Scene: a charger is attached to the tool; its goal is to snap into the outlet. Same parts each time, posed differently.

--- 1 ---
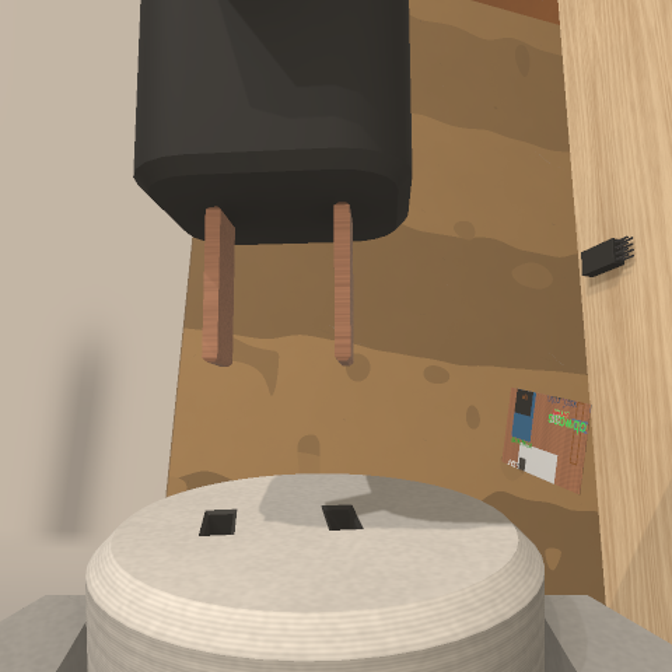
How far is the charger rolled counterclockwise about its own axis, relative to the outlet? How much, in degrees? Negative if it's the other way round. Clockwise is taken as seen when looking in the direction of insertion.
-11
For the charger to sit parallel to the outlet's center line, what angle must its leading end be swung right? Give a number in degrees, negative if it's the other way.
1
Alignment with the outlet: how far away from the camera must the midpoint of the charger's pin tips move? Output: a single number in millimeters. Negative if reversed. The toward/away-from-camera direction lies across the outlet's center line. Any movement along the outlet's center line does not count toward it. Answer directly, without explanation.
2.6
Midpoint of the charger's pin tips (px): [280, 364]

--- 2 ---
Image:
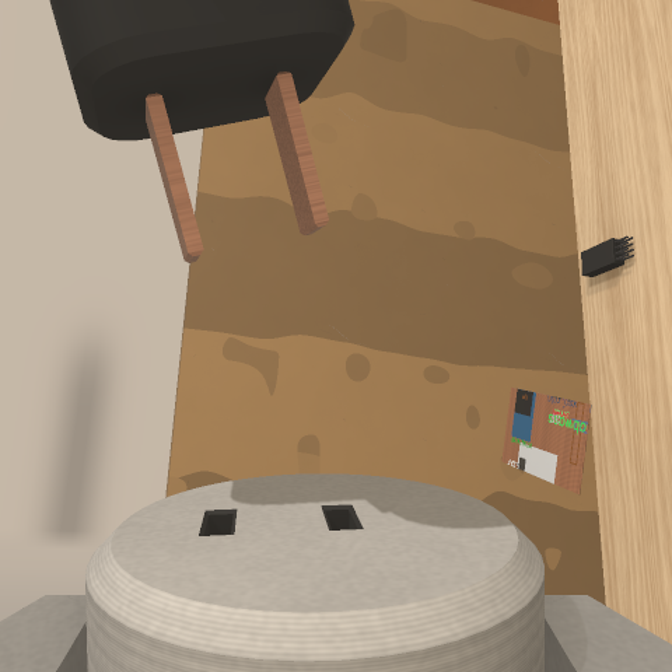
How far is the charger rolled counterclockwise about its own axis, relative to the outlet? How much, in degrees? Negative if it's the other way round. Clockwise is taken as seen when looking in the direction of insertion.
10
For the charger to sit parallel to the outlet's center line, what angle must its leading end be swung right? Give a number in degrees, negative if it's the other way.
-14
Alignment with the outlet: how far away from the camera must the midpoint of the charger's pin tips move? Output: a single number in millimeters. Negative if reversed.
0.8
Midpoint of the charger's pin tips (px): [256, 244]

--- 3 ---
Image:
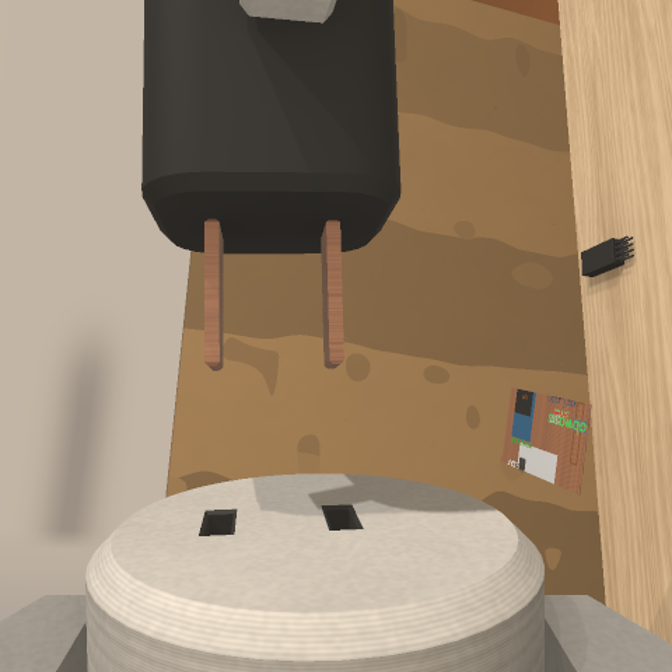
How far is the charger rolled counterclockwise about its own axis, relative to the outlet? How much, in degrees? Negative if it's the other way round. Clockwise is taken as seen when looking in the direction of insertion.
0
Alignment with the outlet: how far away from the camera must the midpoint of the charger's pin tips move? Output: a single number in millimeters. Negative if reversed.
-2.3
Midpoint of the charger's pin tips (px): [274, 367]

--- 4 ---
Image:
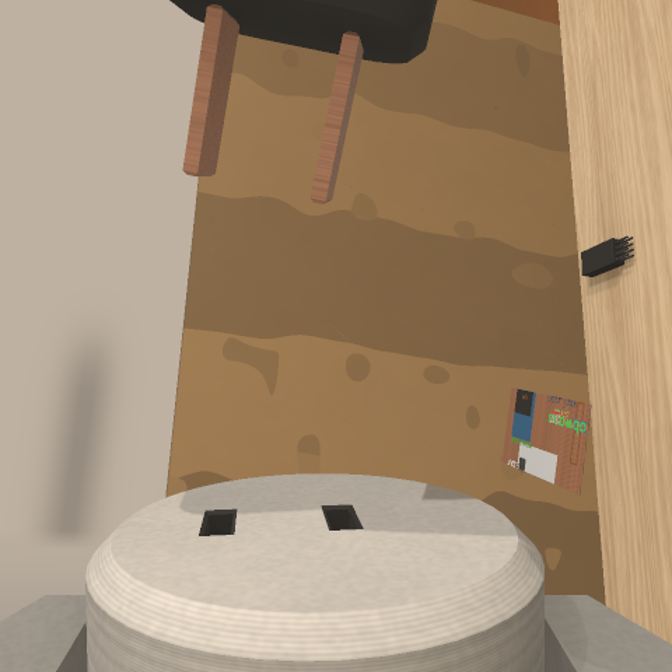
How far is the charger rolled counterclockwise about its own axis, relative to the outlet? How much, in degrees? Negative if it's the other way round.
-11
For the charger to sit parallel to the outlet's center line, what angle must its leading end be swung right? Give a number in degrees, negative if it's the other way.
11
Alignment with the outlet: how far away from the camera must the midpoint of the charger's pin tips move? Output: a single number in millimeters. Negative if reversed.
0.8
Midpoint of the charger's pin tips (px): [259, 189]
